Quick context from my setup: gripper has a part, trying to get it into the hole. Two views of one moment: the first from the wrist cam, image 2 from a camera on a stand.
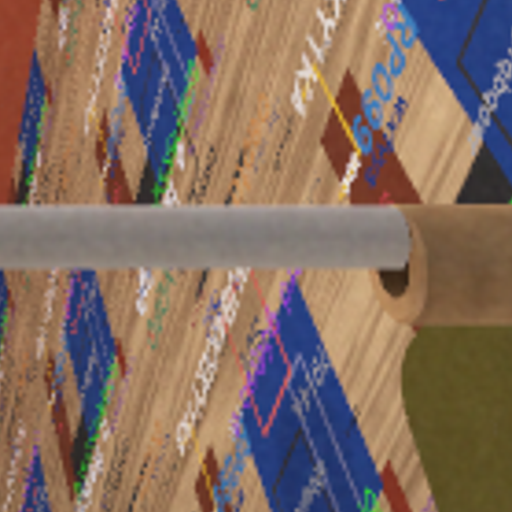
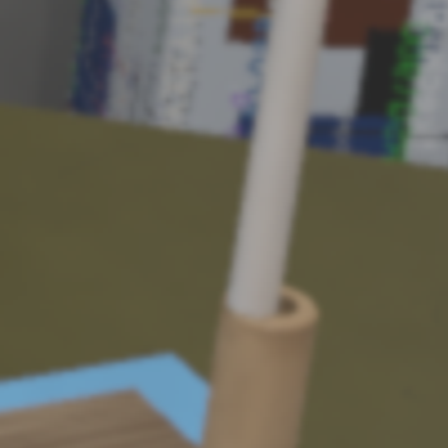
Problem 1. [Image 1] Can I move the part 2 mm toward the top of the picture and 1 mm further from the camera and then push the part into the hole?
No. That move goes the wrong way. Move the part 2 mm toward the bottom of the picture and 1 mm further from the camera. Then push it straight in.
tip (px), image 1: (394, 238)
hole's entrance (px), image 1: (392, 263)
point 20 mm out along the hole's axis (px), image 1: (147, 263)
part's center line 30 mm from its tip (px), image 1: (24, 238)
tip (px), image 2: (252, 305)
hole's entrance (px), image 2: (270, 303)
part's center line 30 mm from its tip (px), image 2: (297, 24)
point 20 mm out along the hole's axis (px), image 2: (300, 117)
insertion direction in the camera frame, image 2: [-0.14, 0.96, 0.26]
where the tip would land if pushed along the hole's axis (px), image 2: (252, 306)
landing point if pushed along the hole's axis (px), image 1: (396, 238)

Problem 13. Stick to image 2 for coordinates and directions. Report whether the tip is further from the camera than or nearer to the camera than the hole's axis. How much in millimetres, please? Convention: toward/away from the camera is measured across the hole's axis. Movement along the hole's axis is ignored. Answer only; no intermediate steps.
nearer, 1 mm

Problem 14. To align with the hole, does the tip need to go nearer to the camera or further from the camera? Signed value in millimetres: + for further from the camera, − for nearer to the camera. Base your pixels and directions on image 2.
+1
